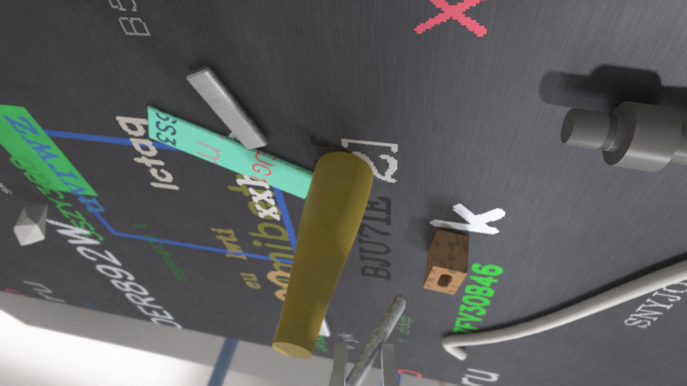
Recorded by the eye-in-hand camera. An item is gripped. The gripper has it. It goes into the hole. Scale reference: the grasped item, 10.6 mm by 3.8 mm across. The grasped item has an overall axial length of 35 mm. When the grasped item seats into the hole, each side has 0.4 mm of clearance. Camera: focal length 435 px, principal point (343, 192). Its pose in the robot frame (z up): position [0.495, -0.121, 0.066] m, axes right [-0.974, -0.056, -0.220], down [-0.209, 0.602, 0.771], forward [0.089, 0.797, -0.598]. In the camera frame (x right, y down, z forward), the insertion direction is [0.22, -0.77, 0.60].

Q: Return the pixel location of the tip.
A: (401, 300)

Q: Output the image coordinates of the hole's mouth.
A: (444, 281)

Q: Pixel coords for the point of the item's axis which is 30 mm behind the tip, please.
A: (356, 375)

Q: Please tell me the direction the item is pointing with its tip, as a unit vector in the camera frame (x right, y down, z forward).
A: [0.54, -0.71, 0.45]

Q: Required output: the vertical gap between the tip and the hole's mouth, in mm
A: 21.4 mm

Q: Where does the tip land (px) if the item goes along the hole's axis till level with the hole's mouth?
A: (409, 249)

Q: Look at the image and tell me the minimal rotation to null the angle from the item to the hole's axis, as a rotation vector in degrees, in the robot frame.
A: [6, -20, 0]

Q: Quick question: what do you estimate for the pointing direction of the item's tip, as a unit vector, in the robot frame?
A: [-0.34, -0.10, -0.93]

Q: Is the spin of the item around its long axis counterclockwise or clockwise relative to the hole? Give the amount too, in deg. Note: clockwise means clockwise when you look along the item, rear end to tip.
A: Counterclockwise, 6°

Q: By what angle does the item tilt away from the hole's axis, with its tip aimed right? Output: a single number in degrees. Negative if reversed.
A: 21

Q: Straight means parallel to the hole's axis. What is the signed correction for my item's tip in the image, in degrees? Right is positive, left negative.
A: -21°

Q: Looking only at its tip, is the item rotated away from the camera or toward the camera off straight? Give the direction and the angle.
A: Toward the camera, 3°

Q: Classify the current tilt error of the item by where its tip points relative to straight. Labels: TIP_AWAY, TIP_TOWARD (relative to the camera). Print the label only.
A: TIP_TOWARD

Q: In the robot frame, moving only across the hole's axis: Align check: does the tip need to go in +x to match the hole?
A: No

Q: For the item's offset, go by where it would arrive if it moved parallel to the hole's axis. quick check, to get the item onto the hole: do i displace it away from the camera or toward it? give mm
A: away from the camera, 20.7 mm

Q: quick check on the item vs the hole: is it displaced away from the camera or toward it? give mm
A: toward the camera, 20.7 mm

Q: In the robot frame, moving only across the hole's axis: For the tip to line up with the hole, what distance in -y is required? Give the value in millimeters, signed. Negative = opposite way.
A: -18.2
